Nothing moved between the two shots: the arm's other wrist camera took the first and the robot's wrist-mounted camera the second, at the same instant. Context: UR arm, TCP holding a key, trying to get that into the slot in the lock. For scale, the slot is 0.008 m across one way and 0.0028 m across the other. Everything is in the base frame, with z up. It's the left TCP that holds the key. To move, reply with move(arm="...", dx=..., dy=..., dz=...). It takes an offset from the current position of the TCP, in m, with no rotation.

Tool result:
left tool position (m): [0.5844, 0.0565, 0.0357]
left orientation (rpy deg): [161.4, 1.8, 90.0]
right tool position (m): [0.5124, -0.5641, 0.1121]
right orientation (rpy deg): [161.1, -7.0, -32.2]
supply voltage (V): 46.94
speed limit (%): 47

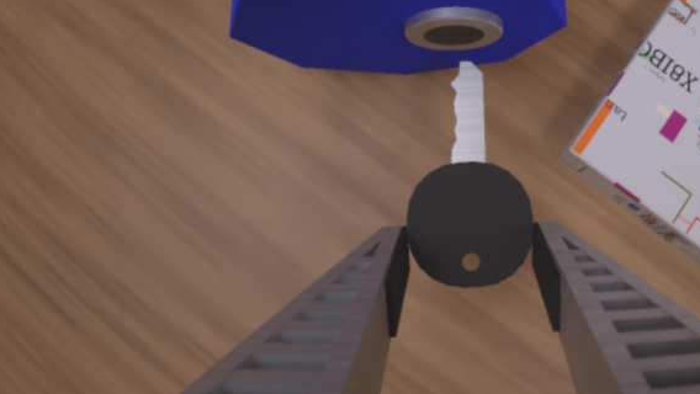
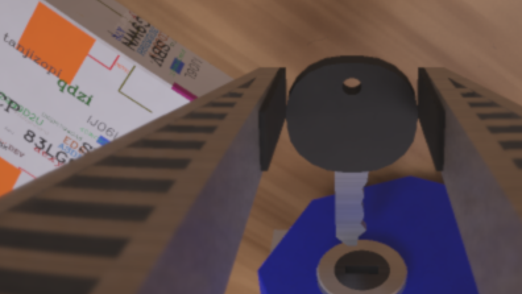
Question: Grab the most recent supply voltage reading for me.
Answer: 46.94 V
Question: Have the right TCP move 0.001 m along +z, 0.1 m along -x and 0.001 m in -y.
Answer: move(arm="right", dx=-0.1000, dy=-0.0010, dz=0.0010)
